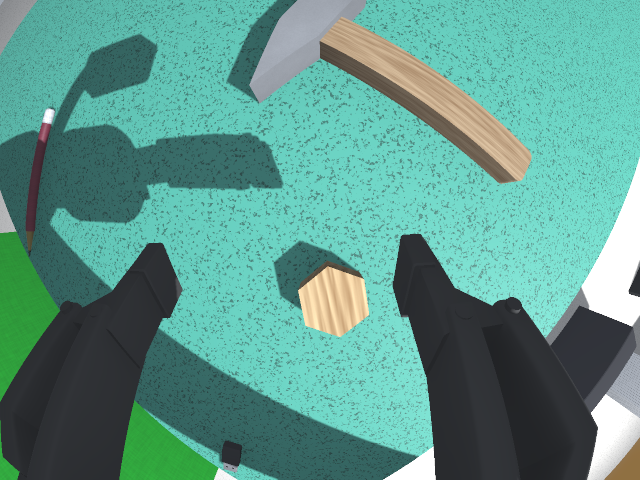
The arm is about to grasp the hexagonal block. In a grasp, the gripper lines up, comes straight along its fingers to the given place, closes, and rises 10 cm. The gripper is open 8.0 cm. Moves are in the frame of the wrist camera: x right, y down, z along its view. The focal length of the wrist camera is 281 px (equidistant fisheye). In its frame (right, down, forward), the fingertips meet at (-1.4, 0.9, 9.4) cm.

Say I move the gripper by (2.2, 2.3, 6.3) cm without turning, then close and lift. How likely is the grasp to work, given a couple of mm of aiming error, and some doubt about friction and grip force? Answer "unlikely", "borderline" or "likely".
likely
